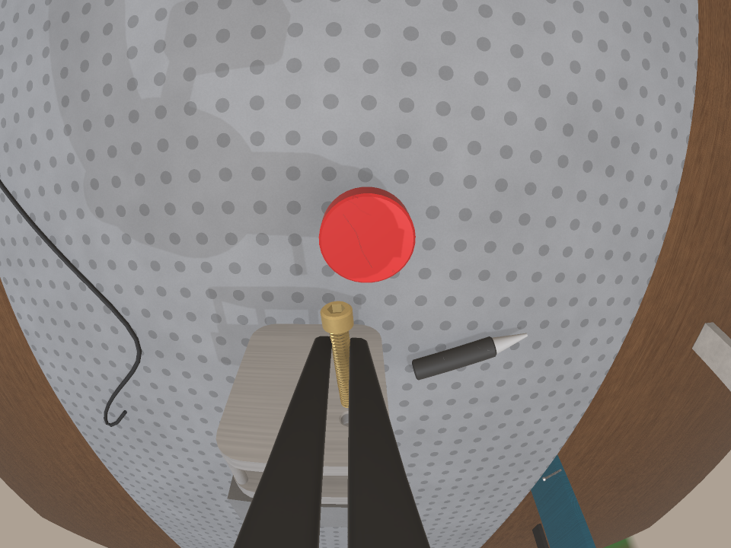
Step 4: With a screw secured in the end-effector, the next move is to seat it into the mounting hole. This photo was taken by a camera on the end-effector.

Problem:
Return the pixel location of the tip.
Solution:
[349, 402]
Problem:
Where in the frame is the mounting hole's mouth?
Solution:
[349, 418]
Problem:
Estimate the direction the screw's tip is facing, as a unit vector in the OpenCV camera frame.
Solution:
[0.07, 0.88, 0.47]
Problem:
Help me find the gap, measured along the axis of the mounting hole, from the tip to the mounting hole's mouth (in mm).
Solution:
9 mm
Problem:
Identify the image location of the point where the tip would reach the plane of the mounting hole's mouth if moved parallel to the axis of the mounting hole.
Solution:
[349, 418]
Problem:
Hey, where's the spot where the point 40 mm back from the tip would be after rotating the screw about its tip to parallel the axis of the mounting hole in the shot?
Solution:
[346, 308]
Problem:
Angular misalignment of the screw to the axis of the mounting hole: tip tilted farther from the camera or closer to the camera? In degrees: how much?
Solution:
0 degrees
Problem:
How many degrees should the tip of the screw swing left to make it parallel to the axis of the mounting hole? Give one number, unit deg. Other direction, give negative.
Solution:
4
